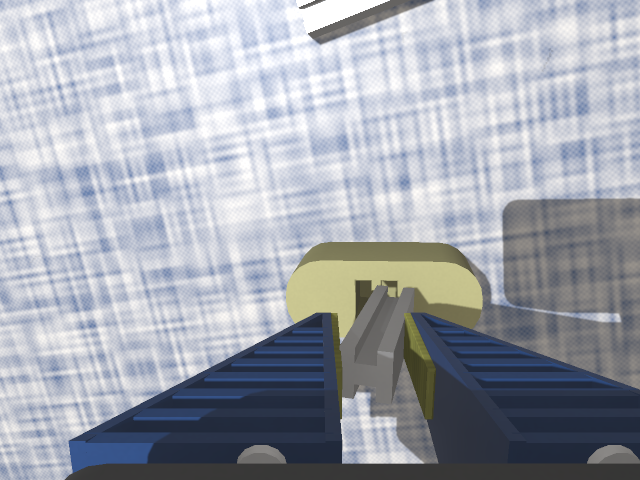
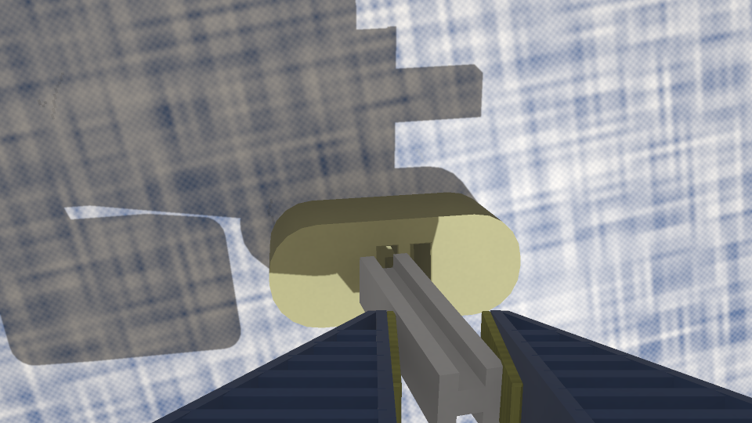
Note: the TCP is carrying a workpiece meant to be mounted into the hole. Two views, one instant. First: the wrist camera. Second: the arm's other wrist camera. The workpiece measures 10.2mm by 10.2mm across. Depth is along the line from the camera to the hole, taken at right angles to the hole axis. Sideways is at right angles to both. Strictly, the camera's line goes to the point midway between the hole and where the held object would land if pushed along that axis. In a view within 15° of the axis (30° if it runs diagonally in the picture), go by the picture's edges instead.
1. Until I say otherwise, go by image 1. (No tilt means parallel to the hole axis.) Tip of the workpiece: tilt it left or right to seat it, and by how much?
Left by 7°

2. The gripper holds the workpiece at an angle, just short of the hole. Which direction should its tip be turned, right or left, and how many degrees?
Left, 7 degrees

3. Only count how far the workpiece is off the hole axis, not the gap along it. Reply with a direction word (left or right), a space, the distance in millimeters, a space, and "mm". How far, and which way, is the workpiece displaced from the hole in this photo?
right 5.1 mm

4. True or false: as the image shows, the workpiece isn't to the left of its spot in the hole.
True

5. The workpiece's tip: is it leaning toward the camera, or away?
away

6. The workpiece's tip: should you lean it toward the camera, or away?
toward
